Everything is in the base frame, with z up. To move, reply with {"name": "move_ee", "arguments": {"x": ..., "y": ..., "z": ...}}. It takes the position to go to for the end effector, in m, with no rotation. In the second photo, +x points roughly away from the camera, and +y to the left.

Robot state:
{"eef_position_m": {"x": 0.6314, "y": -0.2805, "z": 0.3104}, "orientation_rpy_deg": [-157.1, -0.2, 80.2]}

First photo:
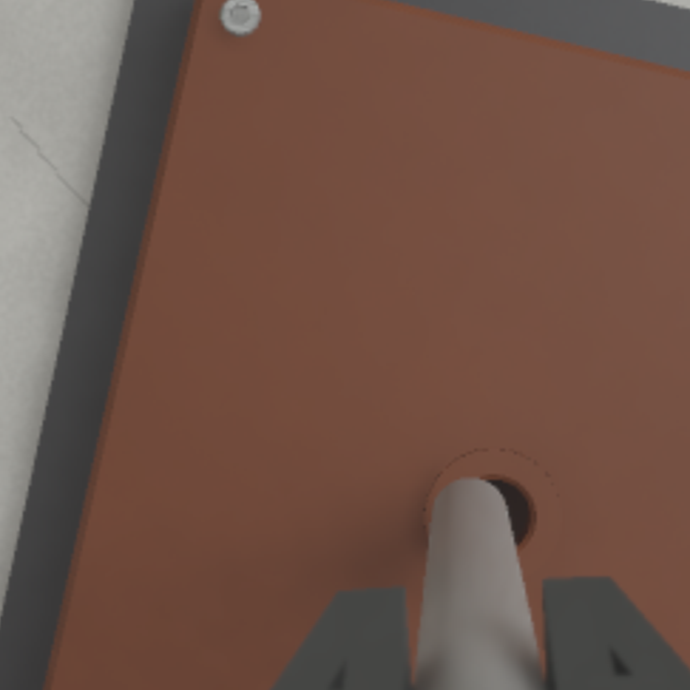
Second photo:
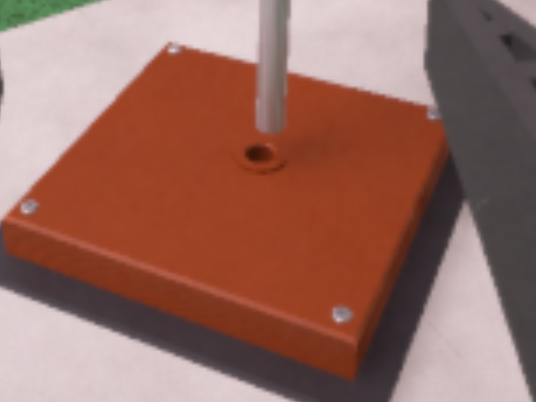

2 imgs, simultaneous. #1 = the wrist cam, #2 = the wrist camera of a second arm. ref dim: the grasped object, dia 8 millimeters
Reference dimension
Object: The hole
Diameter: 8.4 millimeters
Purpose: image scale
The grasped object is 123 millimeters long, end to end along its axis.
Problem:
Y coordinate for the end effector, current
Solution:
-0.2805
